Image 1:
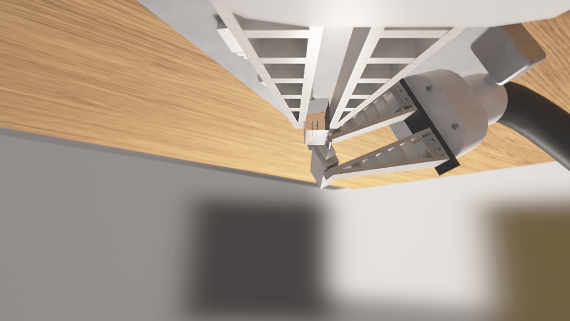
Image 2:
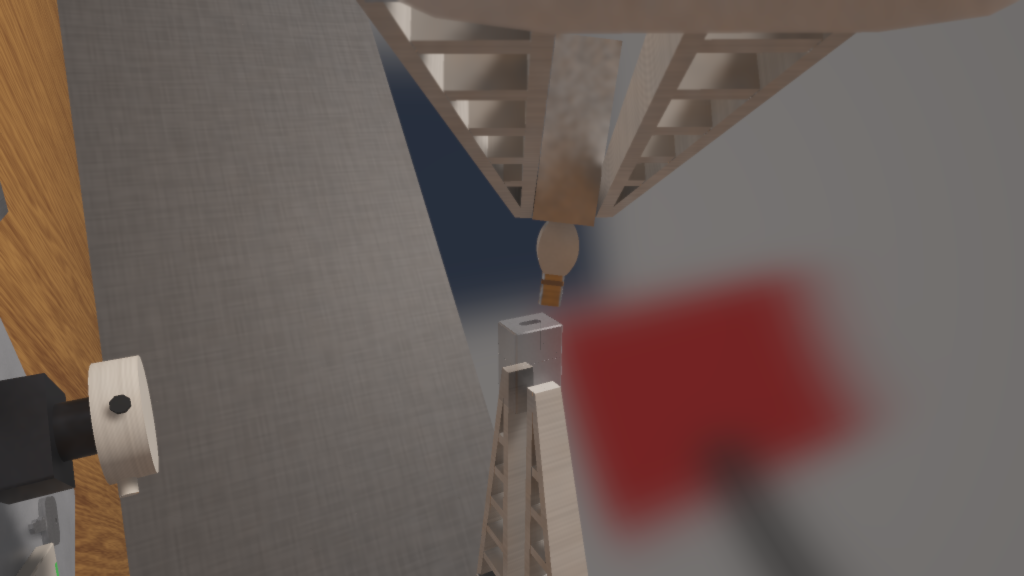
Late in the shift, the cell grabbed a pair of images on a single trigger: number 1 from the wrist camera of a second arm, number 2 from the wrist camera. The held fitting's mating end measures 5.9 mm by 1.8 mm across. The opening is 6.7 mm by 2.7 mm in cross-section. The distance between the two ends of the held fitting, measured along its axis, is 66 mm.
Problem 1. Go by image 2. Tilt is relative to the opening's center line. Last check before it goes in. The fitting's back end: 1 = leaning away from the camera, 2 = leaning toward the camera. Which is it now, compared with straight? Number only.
1

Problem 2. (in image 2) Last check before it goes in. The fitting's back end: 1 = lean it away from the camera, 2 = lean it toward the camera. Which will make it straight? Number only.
2

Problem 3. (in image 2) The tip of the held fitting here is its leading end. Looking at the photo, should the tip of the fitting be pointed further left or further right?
It should be pointed further right.

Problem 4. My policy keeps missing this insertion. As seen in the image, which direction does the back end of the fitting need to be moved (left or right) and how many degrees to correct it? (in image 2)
Left, 7 degrees

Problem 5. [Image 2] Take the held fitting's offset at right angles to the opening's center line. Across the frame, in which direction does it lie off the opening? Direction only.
right

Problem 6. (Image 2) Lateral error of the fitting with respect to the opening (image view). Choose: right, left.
Right

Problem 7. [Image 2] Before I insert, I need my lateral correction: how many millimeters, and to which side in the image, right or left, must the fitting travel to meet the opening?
5.2 mm, left

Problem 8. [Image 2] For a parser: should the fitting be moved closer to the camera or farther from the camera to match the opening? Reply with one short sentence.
It should be moved farther from the camera.

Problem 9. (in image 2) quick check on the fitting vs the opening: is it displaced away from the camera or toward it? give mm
toward the camera, 6.2 mm
